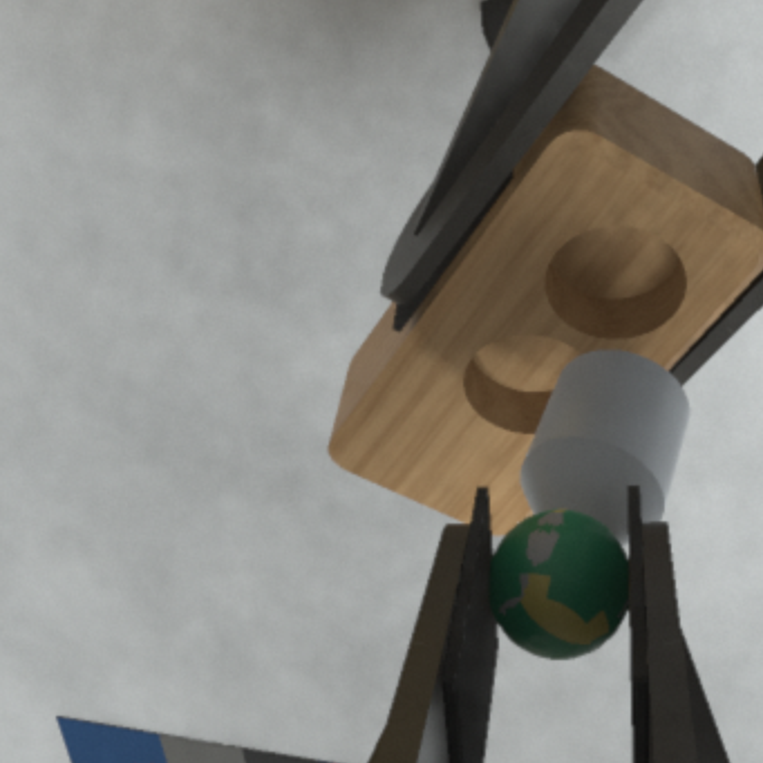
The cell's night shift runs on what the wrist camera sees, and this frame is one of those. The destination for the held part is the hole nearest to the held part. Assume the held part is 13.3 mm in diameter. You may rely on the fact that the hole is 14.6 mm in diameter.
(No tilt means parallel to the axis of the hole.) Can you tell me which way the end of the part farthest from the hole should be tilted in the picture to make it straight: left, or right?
Right
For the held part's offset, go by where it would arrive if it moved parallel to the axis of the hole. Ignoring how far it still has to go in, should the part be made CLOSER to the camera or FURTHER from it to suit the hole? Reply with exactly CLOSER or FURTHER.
CLOSER
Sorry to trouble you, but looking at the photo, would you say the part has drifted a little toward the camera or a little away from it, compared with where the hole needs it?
away
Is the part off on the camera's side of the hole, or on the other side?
the other side
